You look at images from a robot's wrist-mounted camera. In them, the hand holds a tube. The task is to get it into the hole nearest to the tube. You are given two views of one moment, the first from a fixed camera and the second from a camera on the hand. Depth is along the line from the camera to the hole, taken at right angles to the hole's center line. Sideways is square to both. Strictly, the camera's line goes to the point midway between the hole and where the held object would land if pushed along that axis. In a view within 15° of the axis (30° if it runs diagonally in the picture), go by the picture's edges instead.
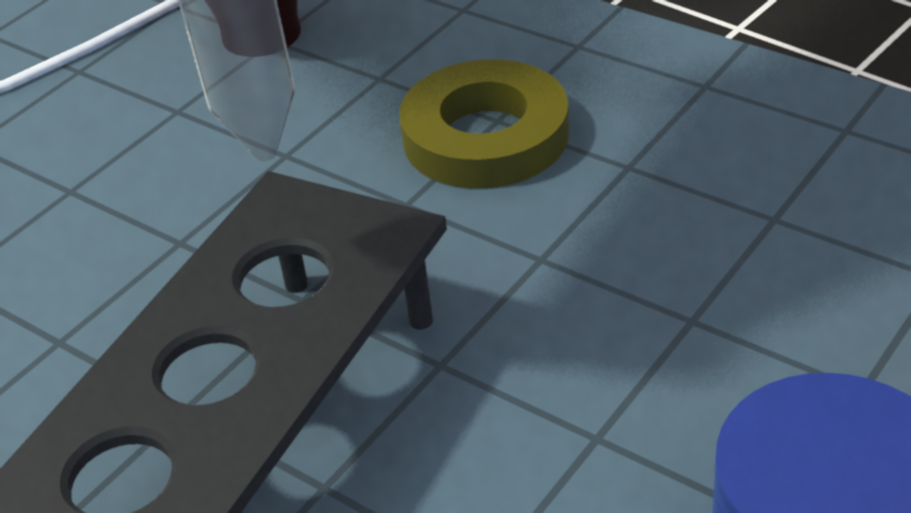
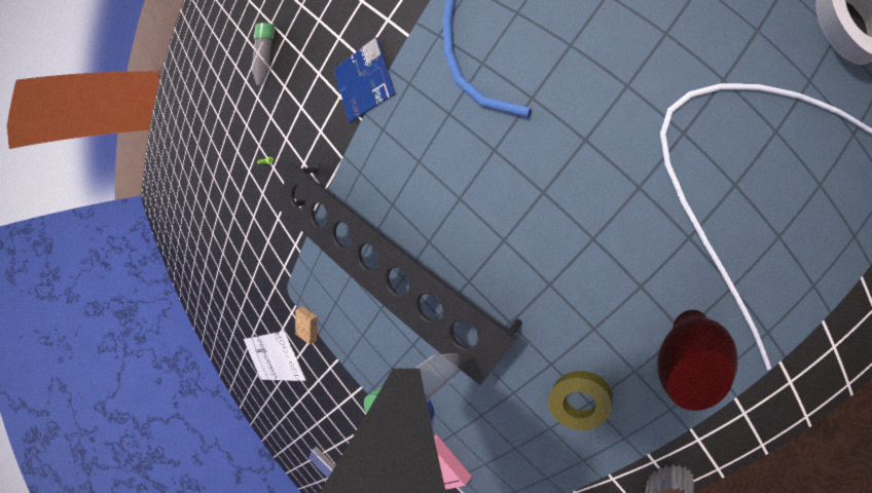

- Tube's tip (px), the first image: [265, 154]
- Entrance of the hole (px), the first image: [282, 271]
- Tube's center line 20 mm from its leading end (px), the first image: [244, 67]
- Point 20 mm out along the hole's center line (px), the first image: [264, 189]
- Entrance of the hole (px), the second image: [463, 335]
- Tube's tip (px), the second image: [457, 356]
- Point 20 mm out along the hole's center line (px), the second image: [445, 351]
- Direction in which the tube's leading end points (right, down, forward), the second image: [0.58, -0.20, 0.79]
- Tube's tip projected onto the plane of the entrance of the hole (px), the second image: [475, 339]
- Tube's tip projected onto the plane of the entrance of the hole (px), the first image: [285, 244]

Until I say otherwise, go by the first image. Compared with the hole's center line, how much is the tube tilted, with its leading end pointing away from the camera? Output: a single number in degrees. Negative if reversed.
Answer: +3

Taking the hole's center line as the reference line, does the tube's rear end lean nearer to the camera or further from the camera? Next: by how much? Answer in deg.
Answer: Nearer, 3 degrees

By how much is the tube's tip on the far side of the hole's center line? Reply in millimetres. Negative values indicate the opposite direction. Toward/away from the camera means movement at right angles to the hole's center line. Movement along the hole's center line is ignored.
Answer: +7.7

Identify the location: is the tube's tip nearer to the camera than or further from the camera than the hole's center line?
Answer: Further

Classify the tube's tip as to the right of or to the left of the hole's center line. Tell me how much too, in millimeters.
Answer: Right, 1.7 mm

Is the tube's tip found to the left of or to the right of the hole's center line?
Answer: Right

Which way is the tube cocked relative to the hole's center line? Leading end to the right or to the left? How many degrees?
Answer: Right, 1 degree

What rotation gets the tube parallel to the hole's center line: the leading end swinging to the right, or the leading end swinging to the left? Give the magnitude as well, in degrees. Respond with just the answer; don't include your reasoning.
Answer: Left, 1 degree

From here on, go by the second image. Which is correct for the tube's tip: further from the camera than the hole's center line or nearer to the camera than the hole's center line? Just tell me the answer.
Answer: Nearer

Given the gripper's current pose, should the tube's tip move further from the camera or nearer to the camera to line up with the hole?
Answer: Further
